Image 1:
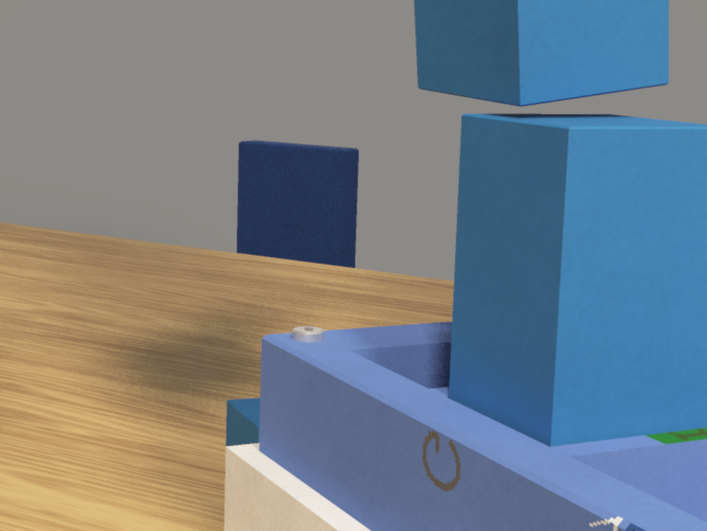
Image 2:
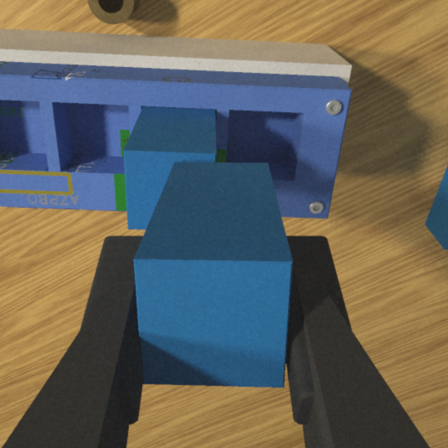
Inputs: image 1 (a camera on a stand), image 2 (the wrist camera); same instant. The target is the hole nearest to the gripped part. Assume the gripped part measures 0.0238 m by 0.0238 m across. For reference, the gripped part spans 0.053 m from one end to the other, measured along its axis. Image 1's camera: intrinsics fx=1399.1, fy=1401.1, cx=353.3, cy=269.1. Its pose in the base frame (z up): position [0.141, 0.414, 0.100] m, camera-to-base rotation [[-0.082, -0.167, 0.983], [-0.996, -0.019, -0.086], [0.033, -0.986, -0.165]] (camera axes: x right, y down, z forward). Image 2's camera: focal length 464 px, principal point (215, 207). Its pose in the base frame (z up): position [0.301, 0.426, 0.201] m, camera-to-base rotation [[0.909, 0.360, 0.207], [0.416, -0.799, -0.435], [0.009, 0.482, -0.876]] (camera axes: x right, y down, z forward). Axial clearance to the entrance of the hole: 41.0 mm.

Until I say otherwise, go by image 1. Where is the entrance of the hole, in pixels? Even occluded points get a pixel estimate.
(460, 362)
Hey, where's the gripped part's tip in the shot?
(540, 87)
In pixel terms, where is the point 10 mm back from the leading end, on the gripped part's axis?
(538, 11)
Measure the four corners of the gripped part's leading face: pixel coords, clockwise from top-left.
(417, 89), (557, 70), (669, 84), (520, 107)
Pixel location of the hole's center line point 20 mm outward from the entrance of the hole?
(466, 227)
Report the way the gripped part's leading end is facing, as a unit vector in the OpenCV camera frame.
[0.06, 0.96, 0.26]
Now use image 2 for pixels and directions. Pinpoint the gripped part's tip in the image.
(220, 205)
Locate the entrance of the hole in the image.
(263, 146)
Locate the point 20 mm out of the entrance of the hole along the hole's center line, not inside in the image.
(269, 170)
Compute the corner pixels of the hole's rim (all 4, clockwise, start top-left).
(229, 109), (304, 112), (294, 180), (224, 178)
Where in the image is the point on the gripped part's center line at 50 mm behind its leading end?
(213, 316)
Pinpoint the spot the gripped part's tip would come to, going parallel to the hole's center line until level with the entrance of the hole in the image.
(218, 148)
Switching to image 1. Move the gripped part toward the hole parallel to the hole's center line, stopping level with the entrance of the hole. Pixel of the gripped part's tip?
(524, 385)
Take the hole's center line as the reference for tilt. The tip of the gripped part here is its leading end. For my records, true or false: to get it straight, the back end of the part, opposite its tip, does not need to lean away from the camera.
False
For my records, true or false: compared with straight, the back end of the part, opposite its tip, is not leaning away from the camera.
True
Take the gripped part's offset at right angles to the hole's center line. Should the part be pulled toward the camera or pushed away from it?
pushed
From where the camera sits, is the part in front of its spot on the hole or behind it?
in front
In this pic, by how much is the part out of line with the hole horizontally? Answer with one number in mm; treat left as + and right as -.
-9 mm
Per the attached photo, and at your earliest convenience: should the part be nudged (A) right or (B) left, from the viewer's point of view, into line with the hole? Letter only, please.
B
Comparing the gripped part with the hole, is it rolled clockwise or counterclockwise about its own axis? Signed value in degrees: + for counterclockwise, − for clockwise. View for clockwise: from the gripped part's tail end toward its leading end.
3
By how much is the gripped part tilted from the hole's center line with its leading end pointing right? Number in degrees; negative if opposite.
4
